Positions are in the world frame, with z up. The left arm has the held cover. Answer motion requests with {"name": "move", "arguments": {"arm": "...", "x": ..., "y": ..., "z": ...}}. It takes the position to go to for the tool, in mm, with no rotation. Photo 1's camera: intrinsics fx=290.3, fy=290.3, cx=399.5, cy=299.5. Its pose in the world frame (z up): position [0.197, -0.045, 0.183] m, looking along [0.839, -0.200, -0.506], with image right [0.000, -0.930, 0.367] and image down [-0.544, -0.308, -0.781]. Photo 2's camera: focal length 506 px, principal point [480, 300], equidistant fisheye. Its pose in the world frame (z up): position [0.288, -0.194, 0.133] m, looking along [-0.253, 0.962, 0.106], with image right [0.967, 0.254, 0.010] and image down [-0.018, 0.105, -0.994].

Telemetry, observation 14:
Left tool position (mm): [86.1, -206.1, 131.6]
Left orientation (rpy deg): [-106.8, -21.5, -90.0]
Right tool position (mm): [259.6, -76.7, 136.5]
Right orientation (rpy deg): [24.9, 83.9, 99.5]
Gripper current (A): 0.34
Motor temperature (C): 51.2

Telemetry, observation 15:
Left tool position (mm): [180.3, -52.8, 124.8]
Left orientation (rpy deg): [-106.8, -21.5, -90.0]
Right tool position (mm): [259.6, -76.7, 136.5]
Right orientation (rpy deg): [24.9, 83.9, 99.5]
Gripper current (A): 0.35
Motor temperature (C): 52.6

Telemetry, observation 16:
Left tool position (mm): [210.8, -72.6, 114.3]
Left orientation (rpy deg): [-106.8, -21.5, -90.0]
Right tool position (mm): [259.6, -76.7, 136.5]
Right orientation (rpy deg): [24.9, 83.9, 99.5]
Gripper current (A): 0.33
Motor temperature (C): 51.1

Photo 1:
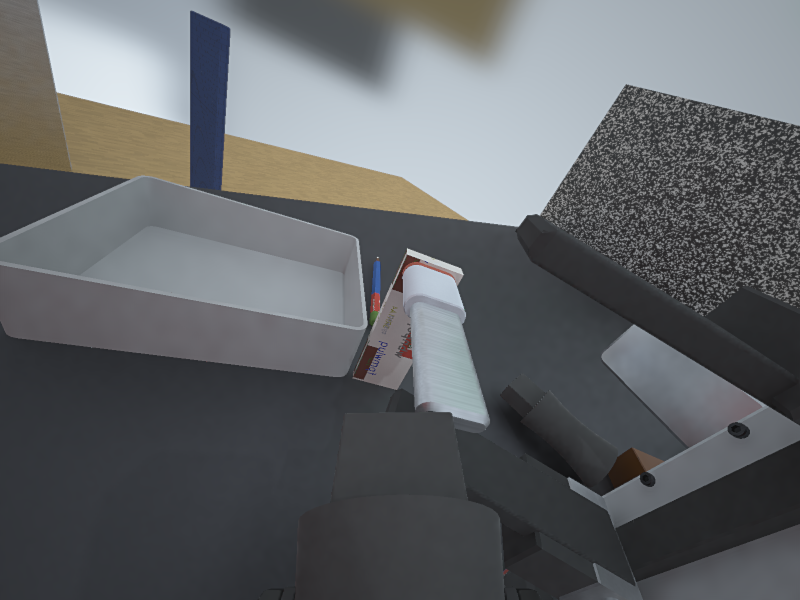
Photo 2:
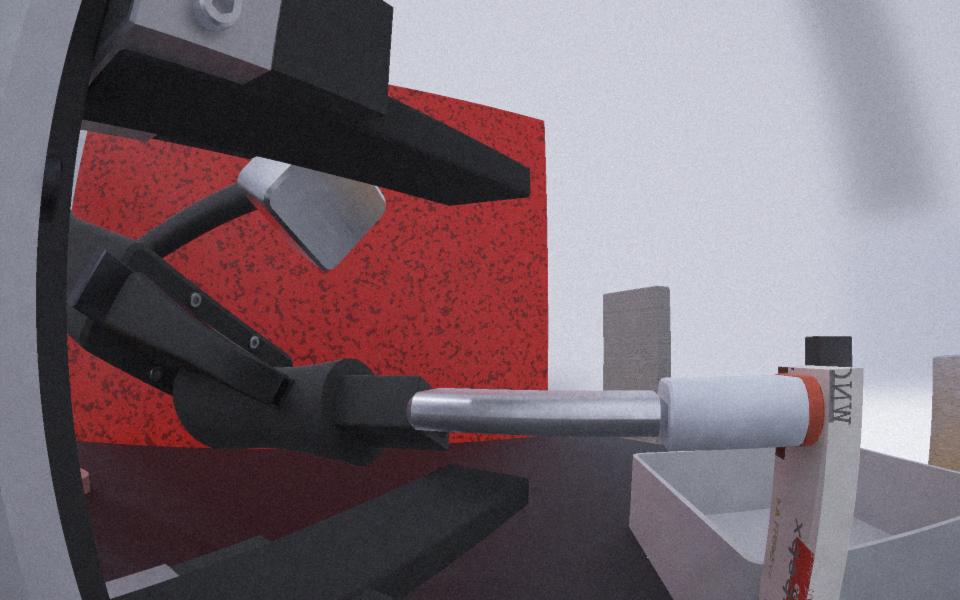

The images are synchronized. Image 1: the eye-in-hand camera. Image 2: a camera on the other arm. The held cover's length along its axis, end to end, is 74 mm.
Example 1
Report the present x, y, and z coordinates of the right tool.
[259.6, -76.7, 136.5]
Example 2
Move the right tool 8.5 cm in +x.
{"name": "move", "arguments": {"arm": "right", "x": 344.6, "y": -76.7, "z": 136.5}}
